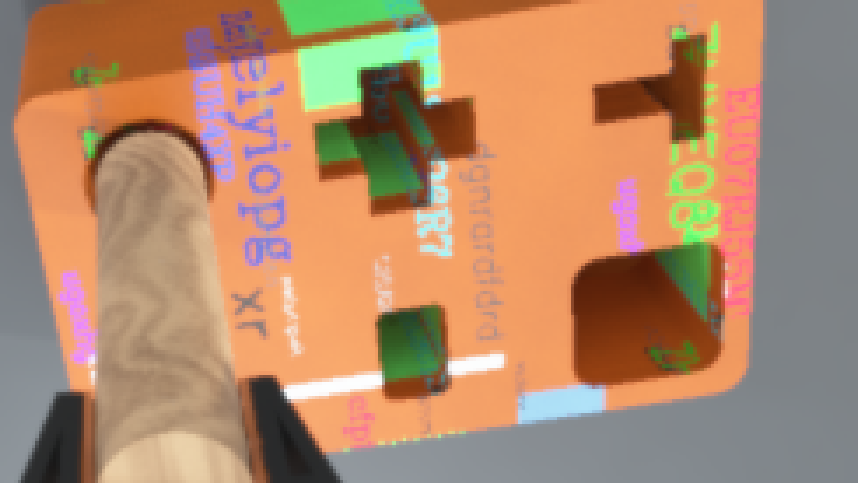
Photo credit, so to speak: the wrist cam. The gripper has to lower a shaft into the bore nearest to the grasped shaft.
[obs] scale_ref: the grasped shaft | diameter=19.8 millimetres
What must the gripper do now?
It's lined up and straight, so slide it straight in.
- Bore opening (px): x=149, y=180
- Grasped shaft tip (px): x=149, y=182
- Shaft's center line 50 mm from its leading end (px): x=159, y=306
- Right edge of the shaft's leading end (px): x=203, y=177
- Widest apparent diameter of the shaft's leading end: 107 px
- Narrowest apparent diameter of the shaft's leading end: 99 px
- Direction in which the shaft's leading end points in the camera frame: [0.00, -0.49, 0.87]
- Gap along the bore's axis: 3 mm
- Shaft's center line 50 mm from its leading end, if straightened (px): x=160, y=306
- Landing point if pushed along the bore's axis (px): x=149, y=175
